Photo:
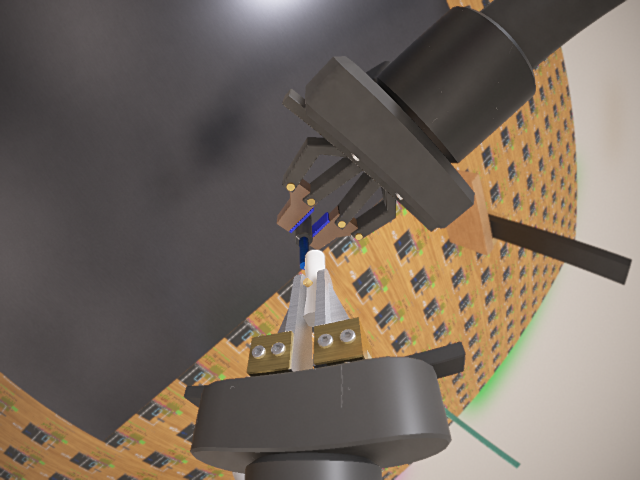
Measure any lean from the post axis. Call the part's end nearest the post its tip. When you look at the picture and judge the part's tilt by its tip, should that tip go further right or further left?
The tip should go further left.
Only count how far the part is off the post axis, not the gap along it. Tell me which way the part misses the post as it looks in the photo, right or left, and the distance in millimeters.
Right, 6 millimeters
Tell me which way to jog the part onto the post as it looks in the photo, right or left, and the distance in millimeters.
Left, 6 millimeters
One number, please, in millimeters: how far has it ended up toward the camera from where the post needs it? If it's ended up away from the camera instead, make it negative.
+6 mm
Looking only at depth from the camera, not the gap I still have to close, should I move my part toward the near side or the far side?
Toward the far side.
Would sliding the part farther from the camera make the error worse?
No
